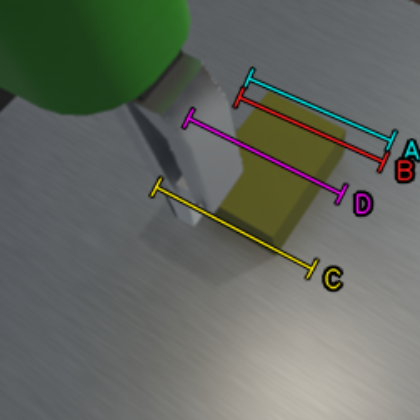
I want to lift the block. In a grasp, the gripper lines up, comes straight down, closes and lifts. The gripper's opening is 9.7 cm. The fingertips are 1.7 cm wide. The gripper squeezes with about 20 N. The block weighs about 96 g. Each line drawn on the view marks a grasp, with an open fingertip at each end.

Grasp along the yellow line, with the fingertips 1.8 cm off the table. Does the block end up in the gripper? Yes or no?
Yes
